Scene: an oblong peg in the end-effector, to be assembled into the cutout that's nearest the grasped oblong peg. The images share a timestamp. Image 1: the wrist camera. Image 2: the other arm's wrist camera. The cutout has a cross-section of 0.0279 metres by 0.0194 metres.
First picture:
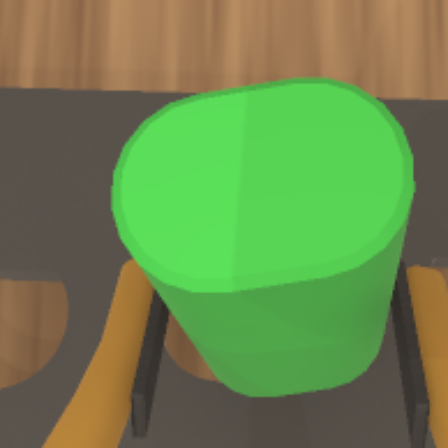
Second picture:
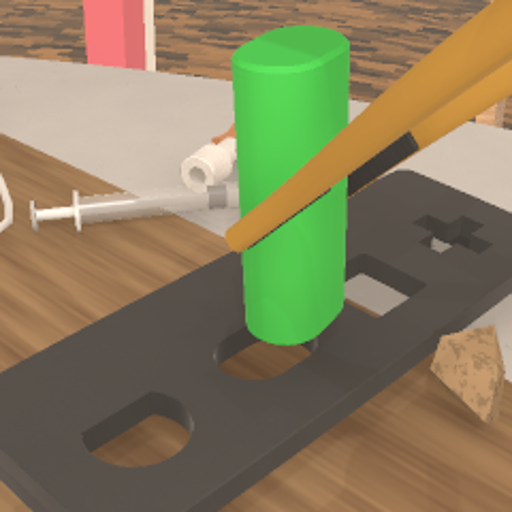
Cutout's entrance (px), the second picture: [266, 347]
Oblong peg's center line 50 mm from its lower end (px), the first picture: [272, 237]
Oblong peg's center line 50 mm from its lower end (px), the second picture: [293, 125]
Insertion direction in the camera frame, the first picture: [0.02, 0.22, 0.98]
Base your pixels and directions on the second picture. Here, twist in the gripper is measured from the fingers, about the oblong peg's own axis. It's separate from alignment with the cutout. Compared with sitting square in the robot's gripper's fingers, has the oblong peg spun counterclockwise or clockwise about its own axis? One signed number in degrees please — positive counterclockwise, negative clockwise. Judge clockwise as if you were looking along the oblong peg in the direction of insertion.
10
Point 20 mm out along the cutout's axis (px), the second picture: [267, 278]
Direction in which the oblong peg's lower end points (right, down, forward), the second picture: [0.04, 0.74, 0.67]
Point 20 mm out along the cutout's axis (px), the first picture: [244, 293]
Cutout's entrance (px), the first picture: [246, 321]
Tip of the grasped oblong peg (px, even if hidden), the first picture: [292, 331]
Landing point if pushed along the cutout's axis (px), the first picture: [290, 340]
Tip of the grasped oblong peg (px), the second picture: [295, 313]
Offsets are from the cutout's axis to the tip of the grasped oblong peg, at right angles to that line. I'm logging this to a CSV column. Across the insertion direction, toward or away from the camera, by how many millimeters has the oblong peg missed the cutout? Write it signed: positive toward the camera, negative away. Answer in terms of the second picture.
-3
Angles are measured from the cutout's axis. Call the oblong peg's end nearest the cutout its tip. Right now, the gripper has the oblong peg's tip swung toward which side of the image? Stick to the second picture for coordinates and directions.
Right
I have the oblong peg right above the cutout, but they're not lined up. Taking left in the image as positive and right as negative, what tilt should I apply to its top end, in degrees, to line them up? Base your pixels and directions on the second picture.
-3°
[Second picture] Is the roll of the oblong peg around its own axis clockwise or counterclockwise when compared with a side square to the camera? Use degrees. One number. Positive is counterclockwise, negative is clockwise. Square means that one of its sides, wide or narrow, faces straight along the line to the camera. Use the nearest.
-32
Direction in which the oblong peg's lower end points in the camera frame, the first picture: [0.08, 0.23, 0.97]
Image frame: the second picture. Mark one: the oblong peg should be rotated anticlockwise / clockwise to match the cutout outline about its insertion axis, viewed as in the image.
clockwise
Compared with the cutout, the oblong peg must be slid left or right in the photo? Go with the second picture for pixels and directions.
Left
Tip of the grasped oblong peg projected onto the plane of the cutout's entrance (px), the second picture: [294, 340]
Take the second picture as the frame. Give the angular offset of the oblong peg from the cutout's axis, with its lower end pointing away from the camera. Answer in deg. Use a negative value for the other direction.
3
